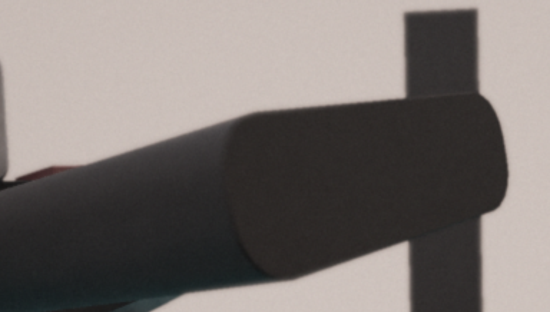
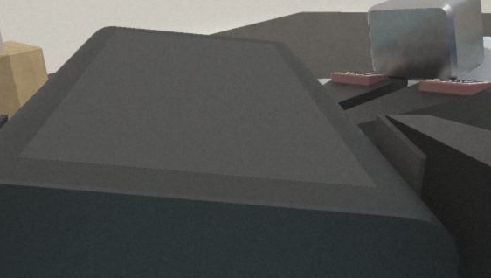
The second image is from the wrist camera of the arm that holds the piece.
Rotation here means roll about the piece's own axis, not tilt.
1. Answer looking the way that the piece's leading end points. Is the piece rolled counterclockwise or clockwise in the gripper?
clockwise
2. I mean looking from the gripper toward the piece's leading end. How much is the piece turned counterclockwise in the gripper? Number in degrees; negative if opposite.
-5
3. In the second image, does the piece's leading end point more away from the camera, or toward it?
away
